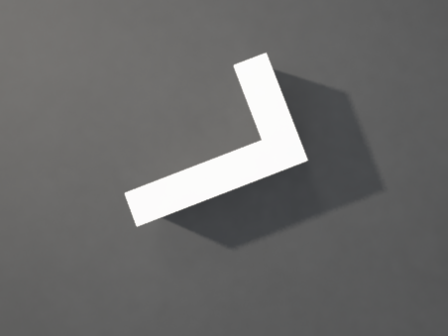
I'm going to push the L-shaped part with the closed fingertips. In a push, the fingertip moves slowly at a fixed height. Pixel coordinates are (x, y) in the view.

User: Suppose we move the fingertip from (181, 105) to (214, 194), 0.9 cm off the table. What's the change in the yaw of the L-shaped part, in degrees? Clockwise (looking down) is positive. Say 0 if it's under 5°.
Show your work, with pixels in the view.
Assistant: In the view, it goes mostly down.
The center of mass is at (236, 152).
The push's line passes left of the center of mass.
Pushing down, left of the center of mass, turns it counterclockwise.
Answer: -26
